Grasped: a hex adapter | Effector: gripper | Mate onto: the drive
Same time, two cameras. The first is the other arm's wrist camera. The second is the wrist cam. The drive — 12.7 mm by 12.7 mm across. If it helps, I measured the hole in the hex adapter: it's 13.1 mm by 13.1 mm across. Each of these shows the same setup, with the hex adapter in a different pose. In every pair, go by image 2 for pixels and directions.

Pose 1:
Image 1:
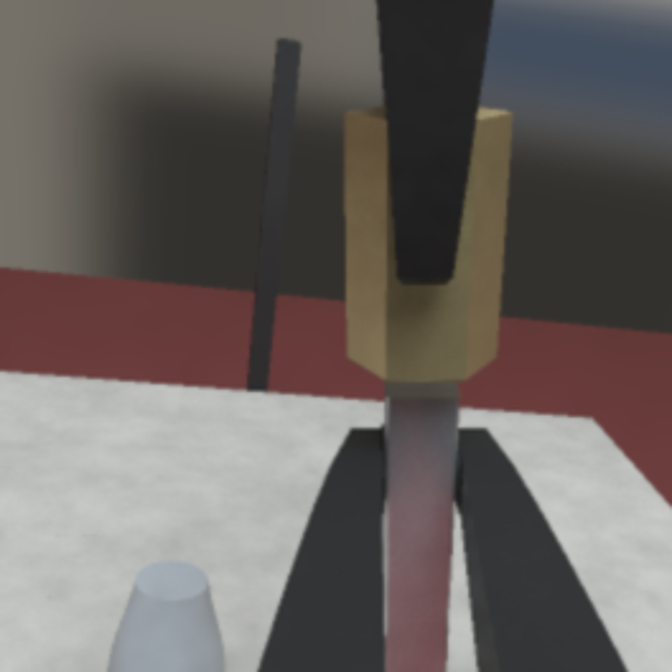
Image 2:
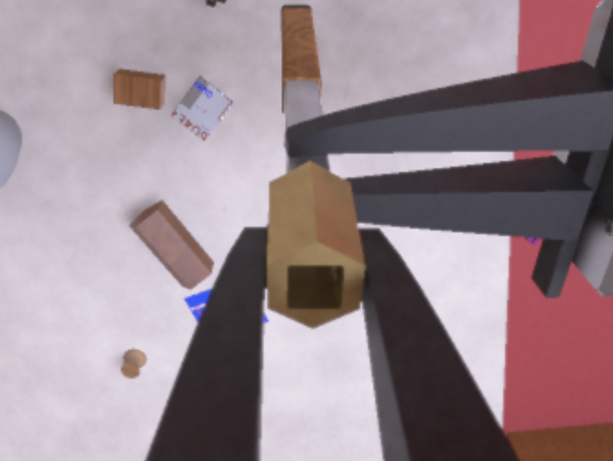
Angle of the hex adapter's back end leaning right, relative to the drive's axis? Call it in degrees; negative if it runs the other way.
0
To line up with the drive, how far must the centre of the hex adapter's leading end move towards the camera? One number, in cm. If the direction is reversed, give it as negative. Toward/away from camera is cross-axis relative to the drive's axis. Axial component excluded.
0.0

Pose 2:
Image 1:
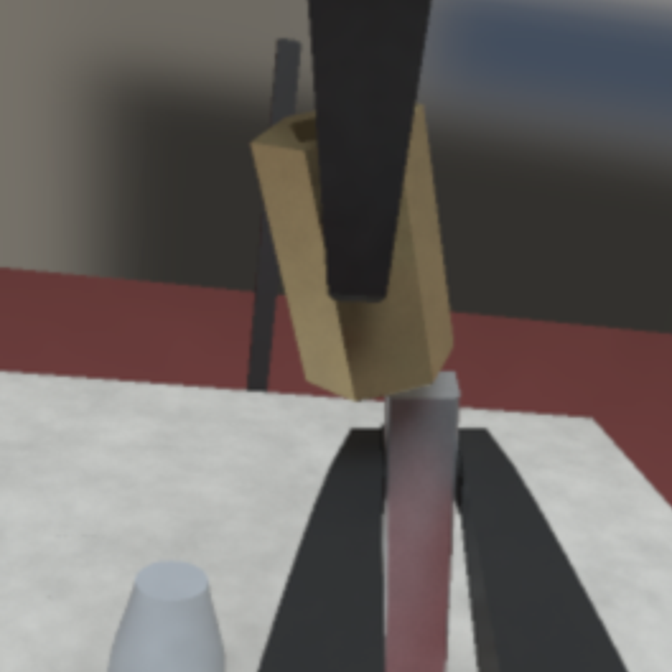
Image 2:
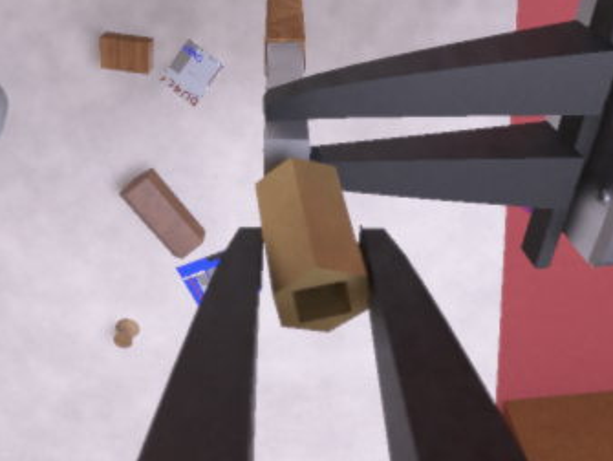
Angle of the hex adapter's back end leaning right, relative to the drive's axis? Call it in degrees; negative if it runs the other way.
7
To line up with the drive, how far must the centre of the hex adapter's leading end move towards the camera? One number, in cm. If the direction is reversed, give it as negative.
0.7

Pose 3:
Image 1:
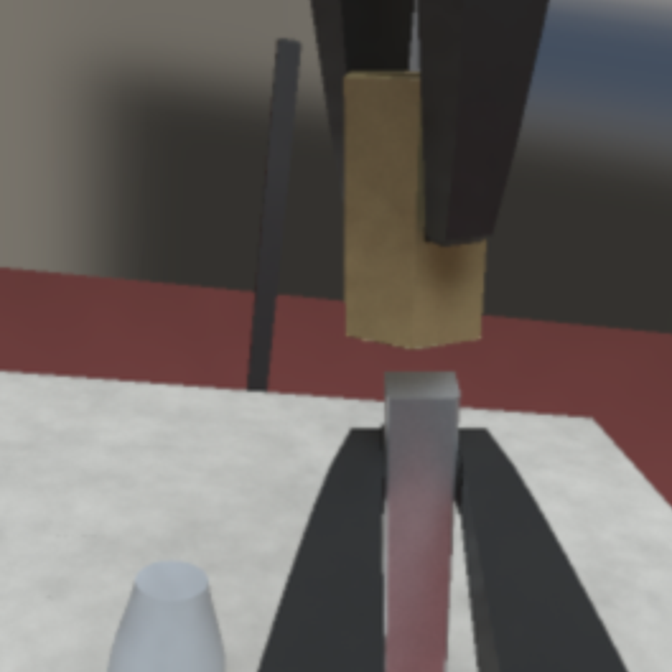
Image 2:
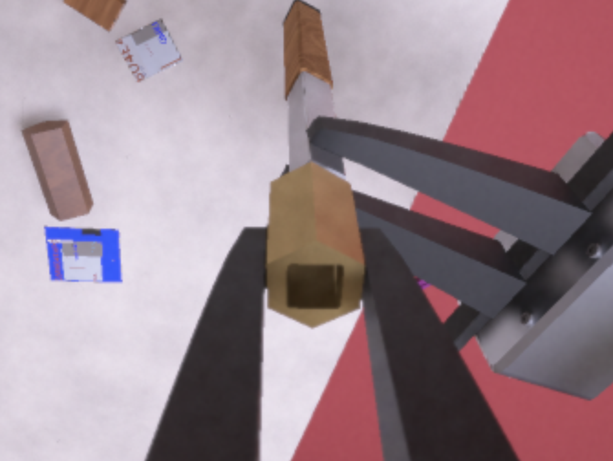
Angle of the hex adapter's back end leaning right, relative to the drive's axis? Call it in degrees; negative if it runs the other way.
0
